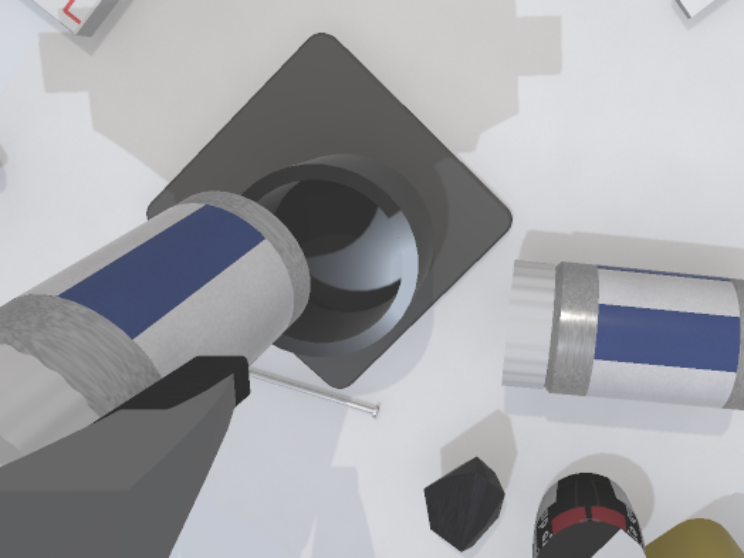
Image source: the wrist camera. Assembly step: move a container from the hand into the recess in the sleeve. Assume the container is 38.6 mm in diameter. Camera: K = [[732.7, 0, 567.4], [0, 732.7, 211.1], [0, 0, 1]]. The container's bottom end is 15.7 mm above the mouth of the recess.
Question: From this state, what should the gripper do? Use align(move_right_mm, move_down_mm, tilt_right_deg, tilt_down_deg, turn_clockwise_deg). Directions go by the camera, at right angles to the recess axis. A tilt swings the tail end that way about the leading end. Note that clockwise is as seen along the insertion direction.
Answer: align(13.5, 4.4, 15, -15, 0)
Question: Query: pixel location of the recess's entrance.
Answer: (318, 262)
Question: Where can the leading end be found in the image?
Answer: (242, 260)
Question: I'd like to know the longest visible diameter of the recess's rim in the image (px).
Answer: 171 px
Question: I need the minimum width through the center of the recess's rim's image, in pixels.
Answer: 160 px
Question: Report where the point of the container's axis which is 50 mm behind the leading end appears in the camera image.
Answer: (75, 389)
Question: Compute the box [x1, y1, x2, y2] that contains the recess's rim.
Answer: [233, 180, 402, 342]
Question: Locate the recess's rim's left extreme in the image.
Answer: (233, 263)
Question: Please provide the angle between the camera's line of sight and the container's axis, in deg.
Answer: 46 deg
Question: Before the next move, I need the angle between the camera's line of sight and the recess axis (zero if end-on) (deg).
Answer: 21 deg
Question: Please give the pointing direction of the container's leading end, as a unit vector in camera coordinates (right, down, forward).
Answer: [0.22, -0.41, 0.88]
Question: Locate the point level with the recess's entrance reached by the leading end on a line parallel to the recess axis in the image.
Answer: (265, 247)
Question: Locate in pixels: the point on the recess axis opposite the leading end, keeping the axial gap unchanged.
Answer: (299, 277)
